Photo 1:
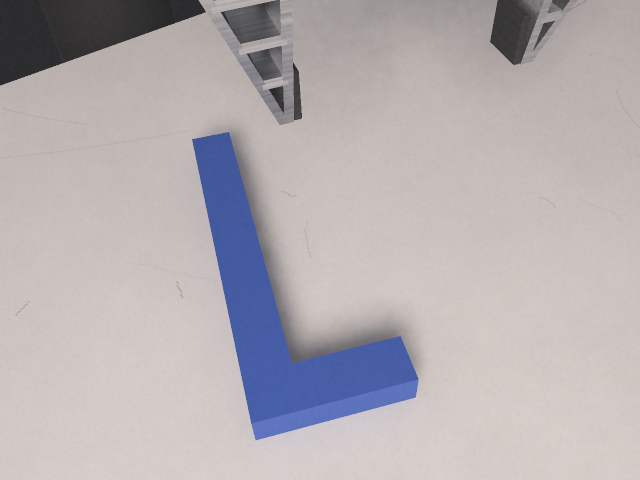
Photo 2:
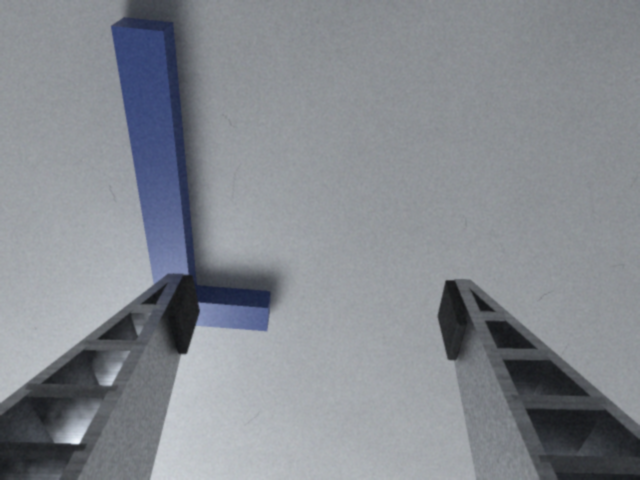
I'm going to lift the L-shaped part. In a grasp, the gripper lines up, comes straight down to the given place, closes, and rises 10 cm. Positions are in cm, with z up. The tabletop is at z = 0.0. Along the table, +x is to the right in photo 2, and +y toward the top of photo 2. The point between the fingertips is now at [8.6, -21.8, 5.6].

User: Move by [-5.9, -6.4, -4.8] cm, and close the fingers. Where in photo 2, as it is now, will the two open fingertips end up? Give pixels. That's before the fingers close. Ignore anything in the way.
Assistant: [110, 320] and [258, 324]

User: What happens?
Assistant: A finger hits the L-shaped part on the way in.

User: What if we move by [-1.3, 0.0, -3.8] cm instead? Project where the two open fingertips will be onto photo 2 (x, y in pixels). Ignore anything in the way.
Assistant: [184, 210] and [379, 214]

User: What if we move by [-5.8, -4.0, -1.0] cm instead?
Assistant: [47, 355] and [239, 359]
